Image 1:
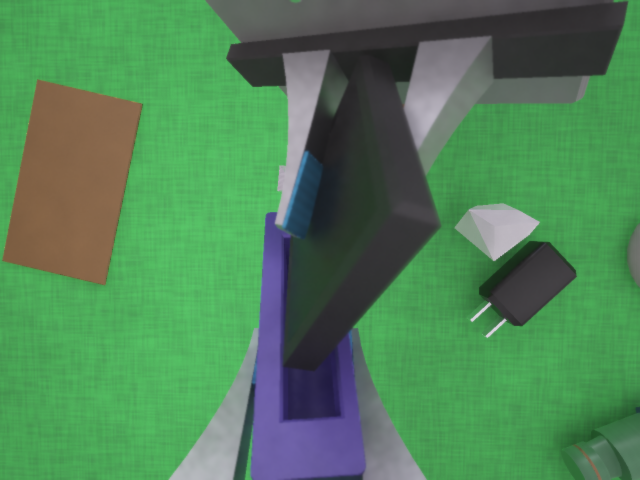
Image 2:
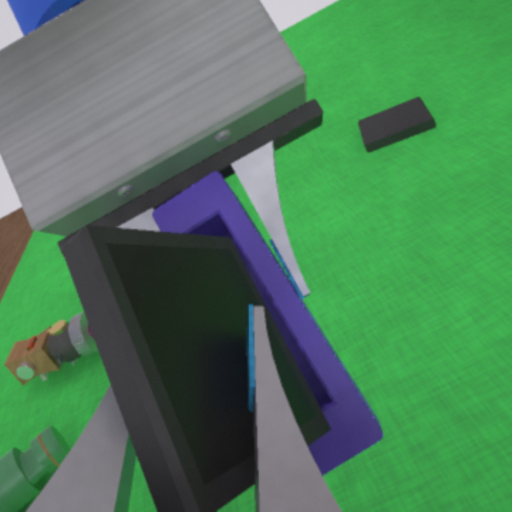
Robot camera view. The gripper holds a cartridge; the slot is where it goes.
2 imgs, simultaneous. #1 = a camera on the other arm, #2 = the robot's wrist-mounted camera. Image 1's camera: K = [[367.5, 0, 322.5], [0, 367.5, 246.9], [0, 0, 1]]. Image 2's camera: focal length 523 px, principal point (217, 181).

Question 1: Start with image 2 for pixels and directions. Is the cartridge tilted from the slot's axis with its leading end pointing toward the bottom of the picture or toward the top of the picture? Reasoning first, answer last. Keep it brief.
Leading end at (267, 332)
50 mm back along its center line: (148, 359)
If it were straight, that would be at (223, 318)
The difference has a component of 39.6 px toward the bottom of the picture
At about 5.46 px/mm, that's 39.6 / 5.46 = 7.3 mm
Its tail end leans asin(7.3 / 50) = 8° that way, so its leading end points toward the top of the picture
So: Up
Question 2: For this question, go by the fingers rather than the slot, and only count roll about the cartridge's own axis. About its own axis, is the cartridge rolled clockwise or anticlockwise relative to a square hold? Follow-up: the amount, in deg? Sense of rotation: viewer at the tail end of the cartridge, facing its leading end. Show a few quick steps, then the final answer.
Across its leading end, its midline runs from (224, 249) to (317, 429)
Square in the fingers, that would run from (268, 234) to (266, 435)
So it's rolled about 33° anticlockwise
So: 33° anticlockwise
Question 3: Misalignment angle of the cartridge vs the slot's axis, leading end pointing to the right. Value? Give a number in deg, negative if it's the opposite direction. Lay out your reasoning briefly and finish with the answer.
Leading end at (267, 332)
50 mm back along its center line: (148, 359)
If it were straight, that would be at (223, 318)
The difference has a component of 79.1 px to the left
At about 4.99 px/mm, that's 79.1 / 4.99 = 15.9 mm
Its tail end leans asin(15.9 / 50) = 19° that way, so its leading end points to the right
So: 19
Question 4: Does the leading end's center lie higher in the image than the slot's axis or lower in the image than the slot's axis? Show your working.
Leading end at (267, 332), slot at (249, 312)
Gap along the axis ≈ 3.1 mm
Pushed straight in, it lands at (269, 333)
Its miss has a component of 20.7 px toward the bottom of the picture
Scale that way ≈ 3.65 px/mm
Offset = 20.7 / 3.65 = 5.7 mm
So: Lower
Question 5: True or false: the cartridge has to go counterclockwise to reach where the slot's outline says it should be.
True.
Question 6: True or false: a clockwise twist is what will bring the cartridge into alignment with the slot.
False
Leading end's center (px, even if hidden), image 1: (299, 282)
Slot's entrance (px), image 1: (307, 308)
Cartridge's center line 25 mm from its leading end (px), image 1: (330, 228)
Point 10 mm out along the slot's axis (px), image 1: (306, 289)
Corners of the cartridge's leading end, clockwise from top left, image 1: (294, 219), (309, 223), (307, 367), (286, 364)
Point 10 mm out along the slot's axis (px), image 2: (242, 309)
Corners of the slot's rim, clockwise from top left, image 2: (179, 237), (218, 212), (332, 402), (286, 430)
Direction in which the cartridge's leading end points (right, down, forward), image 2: [0.54, 0.14, 0.83]
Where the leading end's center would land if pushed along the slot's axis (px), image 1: (300, 288)
